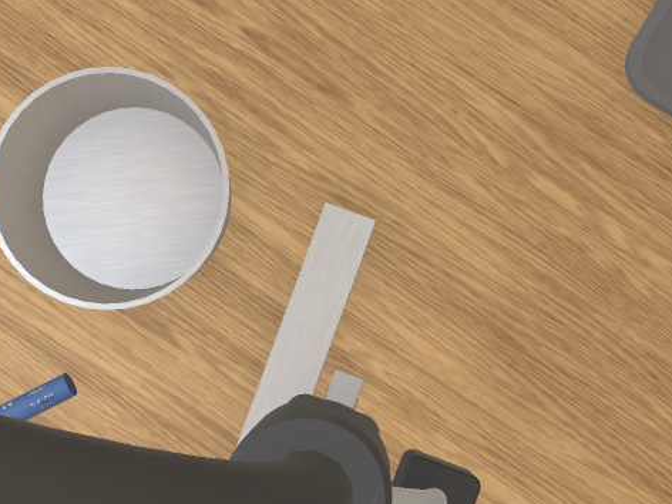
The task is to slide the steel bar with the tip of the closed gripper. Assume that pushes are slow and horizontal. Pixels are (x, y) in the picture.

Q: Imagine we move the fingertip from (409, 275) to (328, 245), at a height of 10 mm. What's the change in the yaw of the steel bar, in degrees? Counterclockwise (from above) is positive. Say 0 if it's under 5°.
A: 17
